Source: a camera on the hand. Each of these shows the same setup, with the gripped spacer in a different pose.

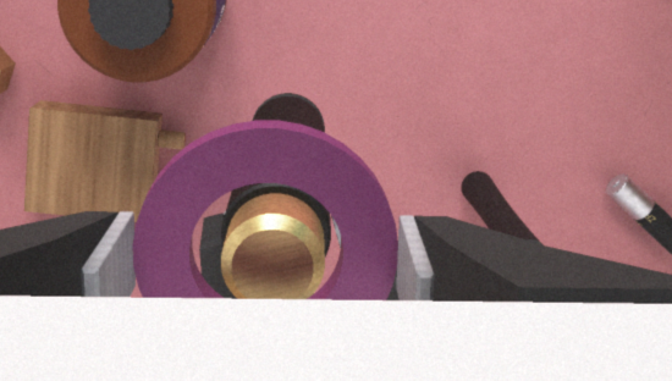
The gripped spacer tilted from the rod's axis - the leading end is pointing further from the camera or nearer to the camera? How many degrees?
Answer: 2° nearer
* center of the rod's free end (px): [272, 268]
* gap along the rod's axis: 12 mm

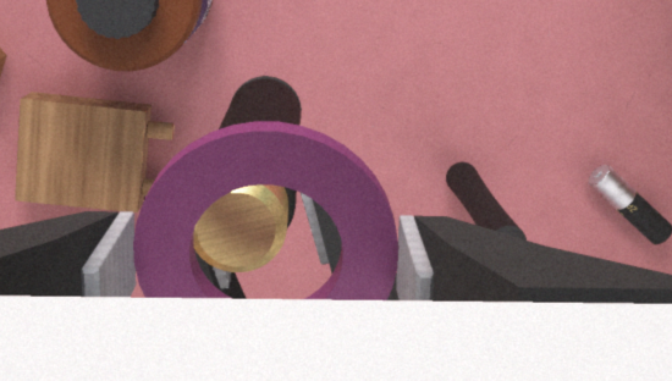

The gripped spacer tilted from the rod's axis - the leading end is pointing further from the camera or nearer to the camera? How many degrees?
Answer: 6° nearer
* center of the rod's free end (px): [236, 229]
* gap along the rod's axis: 20 mm
